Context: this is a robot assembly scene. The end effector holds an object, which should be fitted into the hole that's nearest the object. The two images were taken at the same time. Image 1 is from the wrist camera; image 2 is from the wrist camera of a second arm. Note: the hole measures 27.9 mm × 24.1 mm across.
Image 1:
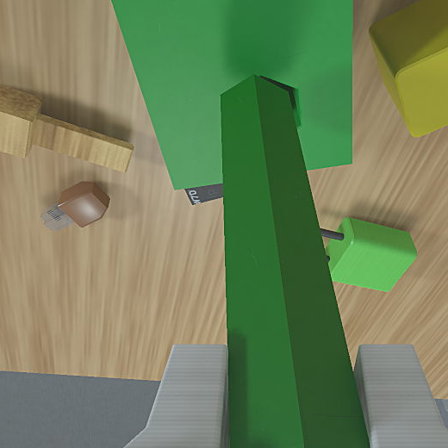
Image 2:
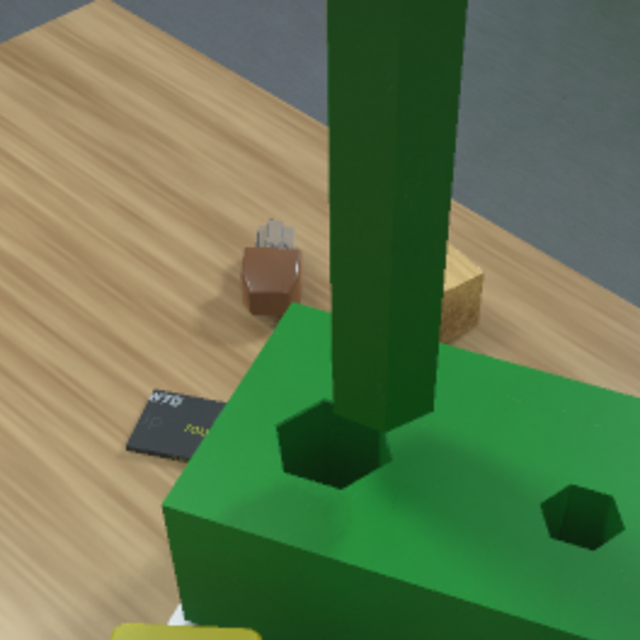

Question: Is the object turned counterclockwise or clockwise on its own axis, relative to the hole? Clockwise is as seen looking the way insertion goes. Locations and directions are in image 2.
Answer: clockwise

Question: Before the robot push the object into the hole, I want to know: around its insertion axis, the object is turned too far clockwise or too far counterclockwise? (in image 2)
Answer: Too far clockwise

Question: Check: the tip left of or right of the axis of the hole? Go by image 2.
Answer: right

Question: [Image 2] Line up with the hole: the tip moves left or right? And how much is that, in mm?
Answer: 11 mm left

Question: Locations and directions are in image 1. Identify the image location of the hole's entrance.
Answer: (266, 113)

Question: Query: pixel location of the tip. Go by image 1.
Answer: (254, 109)

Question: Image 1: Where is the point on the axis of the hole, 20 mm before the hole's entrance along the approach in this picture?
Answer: (271, 143)

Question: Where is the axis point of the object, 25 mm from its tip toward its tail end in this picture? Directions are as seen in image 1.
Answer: (260, 152)

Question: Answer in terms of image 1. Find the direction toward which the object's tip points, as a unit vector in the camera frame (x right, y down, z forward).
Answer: [-0.09, -0.72, 0.69]

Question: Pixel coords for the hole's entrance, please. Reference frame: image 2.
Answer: (332, 442)

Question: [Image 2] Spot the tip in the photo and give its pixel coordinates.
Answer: (381, 396)

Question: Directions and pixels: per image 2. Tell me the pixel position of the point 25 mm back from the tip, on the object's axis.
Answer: (384, 302)

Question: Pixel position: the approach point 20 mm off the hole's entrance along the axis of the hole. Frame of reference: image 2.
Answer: (331, 375)

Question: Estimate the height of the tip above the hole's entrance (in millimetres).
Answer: 15

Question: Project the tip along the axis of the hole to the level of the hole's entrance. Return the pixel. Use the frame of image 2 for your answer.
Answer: (380, 444)

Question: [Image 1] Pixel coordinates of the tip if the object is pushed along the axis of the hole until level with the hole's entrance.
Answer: (252, 88)

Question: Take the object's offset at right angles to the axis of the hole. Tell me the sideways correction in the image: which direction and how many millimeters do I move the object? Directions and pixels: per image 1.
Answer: Right, 4 mm
